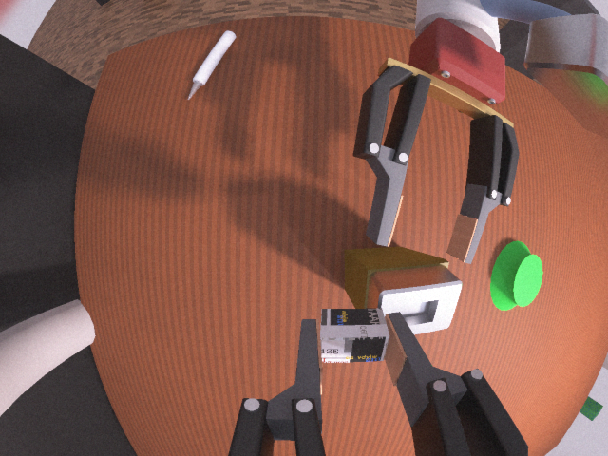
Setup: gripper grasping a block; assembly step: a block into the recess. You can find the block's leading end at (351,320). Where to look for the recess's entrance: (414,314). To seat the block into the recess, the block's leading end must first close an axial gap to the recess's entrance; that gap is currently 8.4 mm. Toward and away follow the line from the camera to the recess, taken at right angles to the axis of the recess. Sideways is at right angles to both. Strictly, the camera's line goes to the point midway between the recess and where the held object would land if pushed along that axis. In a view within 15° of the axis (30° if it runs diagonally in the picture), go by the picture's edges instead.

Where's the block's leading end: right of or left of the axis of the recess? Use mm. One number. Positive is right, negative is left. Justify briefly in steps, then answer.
Leading end at (351,320), recess at (414,314)
Gap along the axis ≈ 8.4 mm
Pushed straight in, it lands at (348,310)
Its miss has a component of 58.3 px left
Scale that way ≈ 1.88 px/mm
Offset = 58.3 / 1.88 = 31.0 mm
So: -31.0
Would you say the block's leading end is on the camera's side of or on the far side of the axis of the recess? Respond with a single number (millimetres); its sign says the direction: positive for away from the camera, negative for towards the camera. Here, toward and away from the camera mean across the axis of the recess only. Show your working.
Leading end at (351,320), recess at (414,314)
Gap along the axis ≈ 8.4 mm
Pushed straight in, it lands at (348,310)
Its miss has a component of 32.8 px towards the camera
Scale that way ≈ 1.34 px/mm
Offset = 32.8 / 1.34 = 24.5 mm
So: -24.5
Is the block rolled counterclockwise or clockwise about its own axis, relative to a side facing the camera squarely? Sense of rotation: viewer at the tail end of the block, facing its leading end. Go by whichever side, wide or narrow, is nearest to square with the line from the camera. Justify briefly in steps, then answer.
Across its leading end, its midline runs from (323,320) to (378,319)
Square to the camera, that would run from (323,323) to (378,316)
So it's rolled about 8° clockwise
So: Clockwise
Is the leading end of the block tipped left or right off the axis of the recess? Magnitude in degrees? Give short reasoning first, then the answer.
Leading end at (351,320)
20 mm back along its center line: (353,350)
If it were straight, that would be at (358,349)
The difference has a component of 4.7 px left
At about 2.38 px/mm, that's 4.7 / 2.38 = 2.0 mm
Its tail end leans asin(2.0 / 20) = 6° that way, so its leading end points right
So: 6° right
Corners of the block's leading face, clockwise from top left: (323,309), (380,308), (376,330), (323,330)
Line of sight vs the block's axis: 41°
